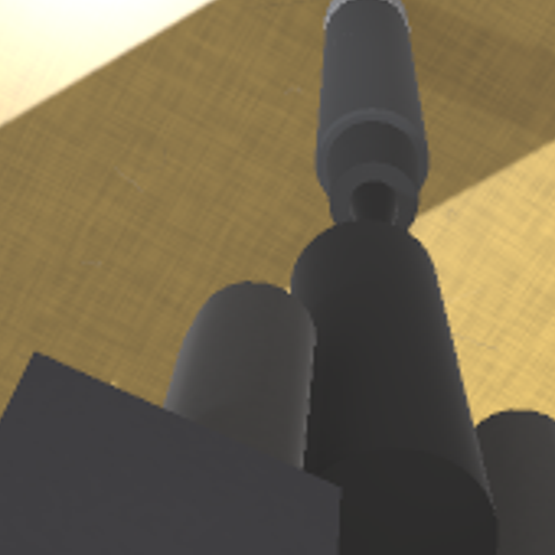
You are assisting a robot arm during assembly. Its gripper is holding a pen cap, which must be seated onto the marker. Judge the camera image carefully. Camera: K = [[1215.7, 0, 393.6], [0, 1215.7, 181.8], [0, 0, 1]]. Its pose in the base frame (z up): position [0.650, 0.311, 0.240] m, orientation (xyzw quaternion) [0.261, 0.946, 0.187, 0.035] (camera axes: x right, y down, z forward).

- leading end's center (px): [363, 286]
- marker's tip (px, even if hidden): [375, 234]
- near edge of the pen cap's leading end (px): [361, 218]
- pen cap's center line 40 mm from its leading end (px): [386, 497]
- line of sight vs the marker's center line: 24 degrees
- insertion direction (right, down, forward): [-0.03, -0.37, 0.93]
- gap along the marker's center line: 14 mm
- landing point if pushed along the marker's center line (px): [362, 233]
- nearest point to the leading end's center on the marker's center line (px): [377, 288]

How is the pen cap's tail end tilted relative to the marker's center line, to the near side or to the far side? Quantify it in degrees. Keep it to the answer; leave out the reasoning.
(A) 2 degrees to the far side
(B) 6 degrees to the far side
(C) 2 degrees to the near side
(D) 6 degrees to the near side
C

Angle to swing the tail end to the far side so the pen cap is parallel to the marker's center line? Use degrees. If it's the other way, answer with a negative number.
2

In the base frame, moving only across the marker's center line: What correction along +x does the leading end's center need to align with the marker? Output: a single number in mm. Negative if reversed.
-1

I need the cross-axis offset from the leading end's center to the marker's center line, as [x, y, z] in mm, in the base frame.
[-1.2, 1.0, 0.0]

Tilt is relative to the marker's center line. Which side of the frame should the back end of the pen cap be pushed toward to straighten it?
Left

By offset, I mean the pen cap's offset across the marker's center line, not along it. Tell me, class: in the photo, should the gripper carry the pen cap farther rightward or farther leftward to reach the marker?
It should carry it farther rightward.

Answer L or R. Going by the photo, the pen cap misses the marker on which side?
L

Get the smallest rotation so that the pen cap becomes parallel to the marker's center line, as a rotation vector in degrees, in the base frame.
[0, 3, 0]
